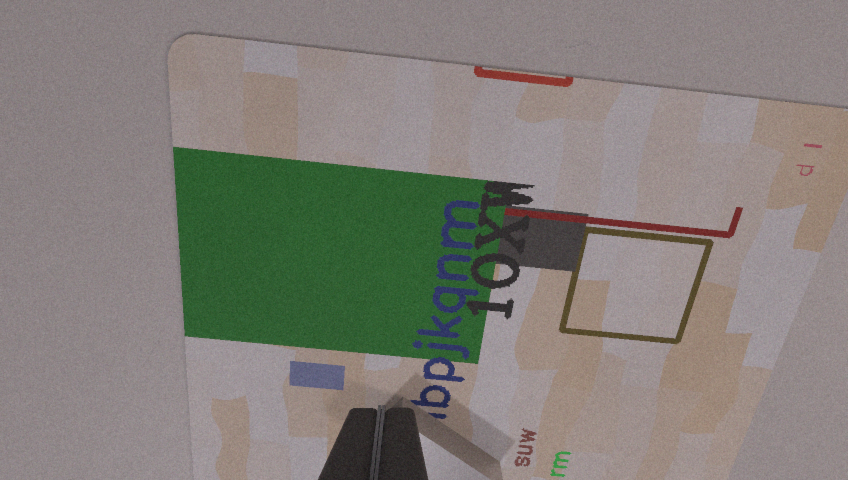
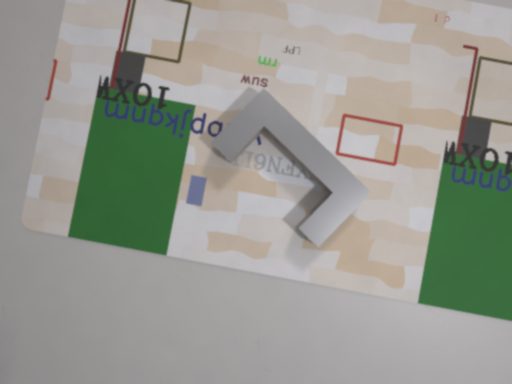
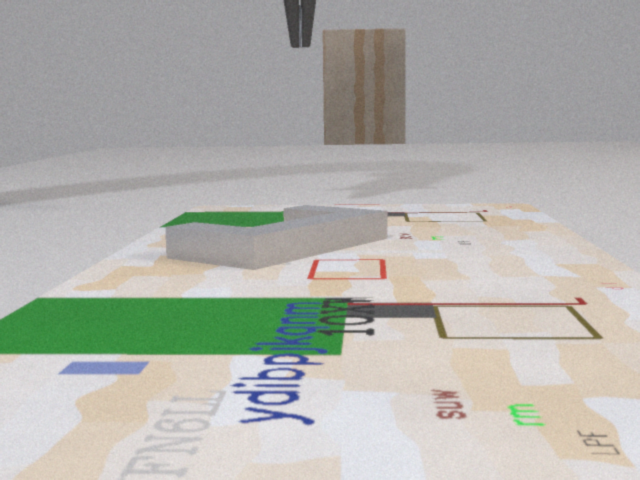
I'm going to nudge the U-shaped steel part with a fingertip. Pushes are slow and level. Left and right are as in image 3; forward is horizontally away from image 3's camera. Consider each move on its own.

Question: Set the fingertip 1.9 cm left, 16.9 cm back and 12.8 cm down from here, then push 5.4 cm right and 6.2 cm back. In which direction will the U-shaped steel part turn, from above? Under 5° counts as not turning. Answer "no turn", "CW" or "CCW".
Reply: CCW

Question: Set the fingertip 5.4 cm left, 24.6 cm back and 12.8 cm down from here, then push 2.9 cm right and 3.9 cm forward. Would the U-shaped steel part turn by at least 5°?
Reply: No.

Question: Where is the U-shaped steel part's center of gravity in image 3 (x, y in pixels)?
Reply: [293, 234]

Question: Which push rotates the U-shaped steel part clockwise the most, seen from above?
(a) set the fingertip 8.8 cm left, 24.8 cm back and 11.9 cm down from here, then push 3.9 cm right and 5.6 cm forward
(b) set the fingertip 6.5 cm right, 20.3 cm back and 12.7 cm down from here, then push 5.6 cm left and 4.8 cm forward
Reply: (a)

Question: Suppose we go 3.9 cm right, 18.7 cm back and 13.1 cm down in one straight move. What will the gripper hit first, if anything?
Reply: The U-shaped steel part

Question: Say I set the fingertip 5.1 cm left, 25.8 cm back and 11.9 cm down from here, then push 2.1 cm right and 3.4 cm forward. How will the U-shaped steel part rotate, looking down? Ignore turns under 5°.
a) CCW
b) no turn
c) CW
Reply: b
